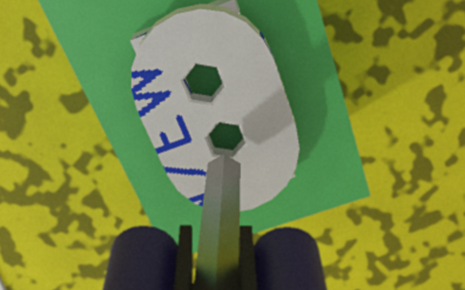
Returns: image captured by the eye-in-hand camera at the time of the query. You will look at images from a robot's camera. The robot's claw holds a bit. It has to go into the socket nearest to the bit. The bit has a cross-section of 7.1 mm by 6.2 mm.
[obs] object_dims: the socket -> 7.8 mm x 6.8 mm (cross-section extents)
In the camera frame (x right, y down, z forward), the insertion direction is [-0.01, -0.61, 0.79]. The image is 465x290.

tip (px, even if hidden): (224, 171)
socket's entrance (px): (226, 140)
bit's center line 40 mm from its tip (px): (216, 283)
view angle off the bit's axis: 23°
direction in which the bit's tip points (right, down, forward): [0.01, -0.58, 0.82]
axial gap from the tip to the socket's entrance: 8.9 mm
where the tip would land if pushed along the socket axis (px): (224, 151)

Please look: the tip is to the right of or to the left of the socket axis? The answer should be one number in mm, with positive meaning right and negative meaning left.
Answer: -0.3

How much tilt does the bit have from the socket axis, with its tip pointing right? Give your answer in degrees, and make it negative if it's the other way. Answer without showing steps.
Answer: 1

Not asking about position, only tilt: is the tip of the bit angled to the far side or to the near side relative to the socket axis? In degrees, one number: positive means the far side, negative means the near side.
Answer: 2

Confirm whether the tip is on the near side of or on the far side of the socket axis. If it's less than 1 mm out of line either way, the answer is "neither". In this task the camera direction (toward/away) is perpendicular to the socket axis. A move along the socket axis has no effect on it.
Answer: far side

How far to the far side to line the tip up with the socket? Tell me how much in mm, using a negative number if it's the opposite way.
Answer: -2.3

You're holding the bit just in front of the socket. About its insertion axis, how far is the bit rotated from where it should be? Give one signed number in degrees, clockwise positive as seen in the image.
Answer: +22°
